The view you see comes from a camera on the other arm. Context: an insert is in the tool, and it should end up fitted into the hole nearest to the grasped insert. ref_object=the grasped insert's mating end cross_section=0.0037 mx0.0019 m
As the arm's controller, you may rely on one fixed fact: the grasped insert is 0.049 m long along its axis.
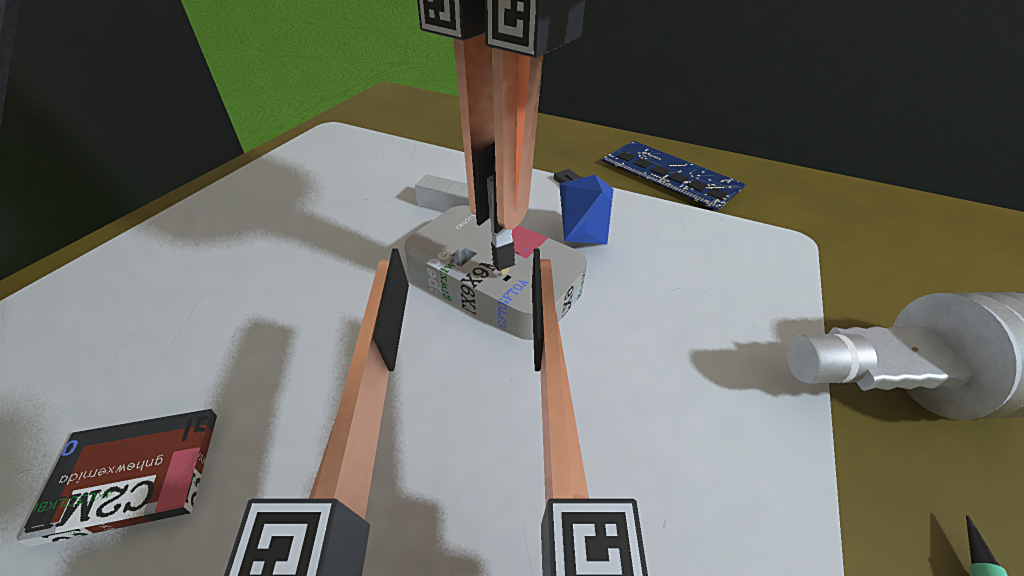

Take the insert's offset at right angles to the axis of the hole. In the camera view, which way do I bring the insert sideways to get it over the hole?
To the right
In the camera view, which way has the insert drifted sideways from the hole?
To the left
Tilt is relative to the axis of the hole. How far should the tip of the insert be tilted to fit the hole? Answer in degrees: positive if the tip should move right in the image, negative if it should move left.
-4°
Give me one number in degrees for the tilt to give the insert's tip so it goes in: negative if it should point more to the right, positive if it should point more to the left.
+4°
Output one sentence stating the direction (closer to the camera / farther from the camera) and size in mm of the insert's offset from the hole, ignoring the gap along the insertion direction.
The insert is 1 mm closer to the camera.
